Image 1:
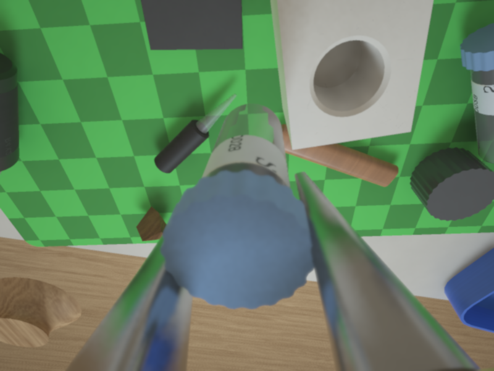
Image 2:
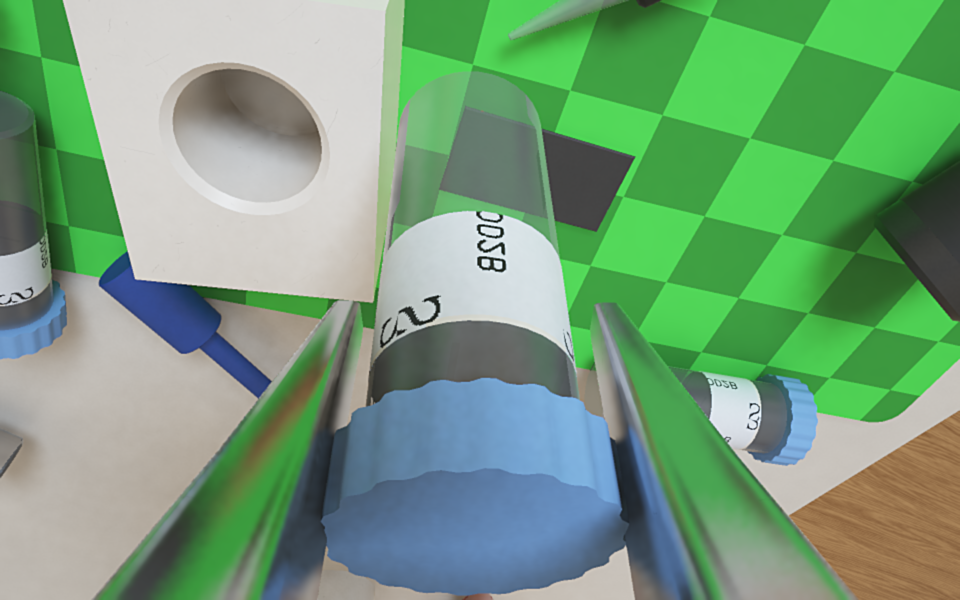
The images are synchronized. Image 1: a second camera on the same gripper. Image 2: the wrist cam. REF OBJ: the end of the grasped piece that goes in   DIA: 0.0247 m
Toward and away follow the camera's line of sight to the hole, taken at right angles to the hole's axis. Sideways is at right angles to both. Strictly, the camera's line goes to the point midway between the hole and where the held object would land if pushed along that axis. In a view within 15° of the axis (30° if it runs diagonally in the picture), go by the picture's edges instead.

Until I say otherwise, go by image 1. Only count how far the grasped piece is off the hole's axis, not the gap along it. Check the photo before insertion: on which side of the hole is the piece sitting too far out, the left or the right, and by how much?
The left, 42.8 mm

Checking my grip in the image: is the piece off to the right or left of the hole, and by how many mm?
Left, 42.8 mm

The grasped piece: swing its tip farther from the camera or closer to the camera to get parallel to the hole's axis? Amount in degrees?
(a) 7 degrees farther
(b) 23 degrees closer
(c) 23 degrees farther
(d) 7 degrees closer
d

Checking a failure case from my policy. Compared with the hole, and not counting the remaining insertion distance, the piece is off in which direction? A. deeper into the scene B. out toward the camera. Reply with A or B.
A

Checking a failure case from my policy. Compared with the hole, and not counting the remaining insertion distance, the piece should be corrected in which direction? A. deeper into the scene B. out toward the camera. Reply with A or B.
B
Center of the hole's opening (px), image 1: (349, 79)
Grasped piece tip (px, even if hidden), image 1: (252, 132)
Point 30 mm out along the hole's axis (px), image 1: (376, 109)
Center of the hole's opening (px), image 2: (245, 144)
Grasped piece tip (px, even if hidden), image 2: (469, 134)
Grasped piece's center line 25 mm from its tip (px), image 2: (471, 230)
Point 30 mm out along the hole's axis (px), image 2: (194, 236)
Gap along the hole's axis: 8.2 mm
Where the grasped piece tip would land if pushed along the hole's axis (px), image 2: (470, 113)
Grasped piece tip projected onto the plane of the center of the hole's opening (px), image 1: (251, 124)

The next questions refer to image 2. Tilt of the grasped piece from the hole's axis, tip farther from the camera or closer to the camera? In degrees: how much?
6 degrees closer

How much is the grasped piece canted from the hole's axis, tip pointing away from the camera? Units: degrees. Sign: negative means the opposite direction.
-6

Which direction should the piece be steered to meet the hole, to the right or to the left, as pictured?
It should be steered to the left.

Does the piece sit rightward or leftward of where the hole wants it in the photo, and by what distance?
Rightward, 37.1 mm
